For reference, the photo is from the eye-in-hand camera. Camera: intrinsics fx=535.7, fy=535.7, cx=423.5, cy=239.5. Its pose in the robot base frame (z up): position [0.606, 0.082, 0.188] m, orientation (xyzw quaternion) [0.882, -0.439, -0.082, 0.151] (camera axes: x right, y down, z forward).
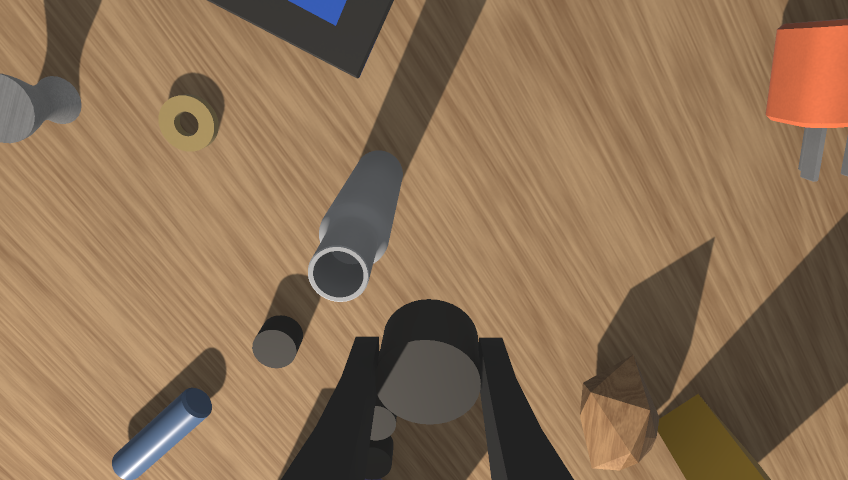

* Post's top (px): (338, 274)
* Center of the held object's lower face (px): (430, 338)
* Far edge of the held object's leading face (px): (421, 375)
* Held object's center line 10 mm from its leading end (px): (427, 376)
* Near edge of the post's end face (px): (342, 246)
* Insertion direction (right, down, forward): [0.01, -0.34, 0.94]
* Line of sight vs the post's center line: 25°
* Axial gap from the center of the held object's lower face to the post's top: 14.7 mm
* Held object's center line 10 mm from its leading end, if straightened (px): (430, 371)
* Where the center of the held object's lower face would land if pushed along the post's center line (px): (430, 301)
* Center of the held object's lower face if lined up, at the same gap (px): (324, 308)
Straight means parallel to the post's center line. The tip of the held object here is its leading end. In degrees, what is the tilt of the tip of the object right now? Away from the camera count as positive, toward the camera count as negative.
-6°
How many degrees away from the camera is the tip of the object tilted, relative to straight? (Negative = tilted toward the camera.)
-6°
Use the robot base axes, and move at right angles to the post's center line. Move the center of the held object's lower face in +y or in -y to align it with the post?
+y
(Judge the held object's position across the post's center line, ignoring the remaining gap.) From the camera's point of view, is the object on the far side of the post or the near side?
The far side
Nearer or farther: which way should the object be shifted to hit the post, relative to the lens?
Nearer
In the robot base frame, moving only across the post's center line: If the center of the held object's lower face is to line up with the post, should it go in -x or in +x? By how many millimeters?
6.4 mm -x
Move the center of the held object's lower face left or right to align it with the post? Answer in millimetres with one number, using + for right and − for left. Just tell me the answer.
-19.1
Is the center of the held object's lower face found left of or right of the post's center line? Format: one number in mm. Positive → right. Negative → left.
19.1
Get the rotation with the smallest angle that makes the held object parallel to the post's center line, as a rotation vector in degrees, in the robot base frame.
[-1, 6, 0]
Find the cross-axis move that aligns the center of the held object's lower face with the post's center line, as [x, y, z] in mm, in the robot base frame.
[-6.4, 18.2, 0.0]
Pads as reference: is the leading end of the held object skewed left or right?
Right
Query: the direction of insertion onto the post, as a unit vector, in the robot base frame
[0.00, 0.00, -1.00]
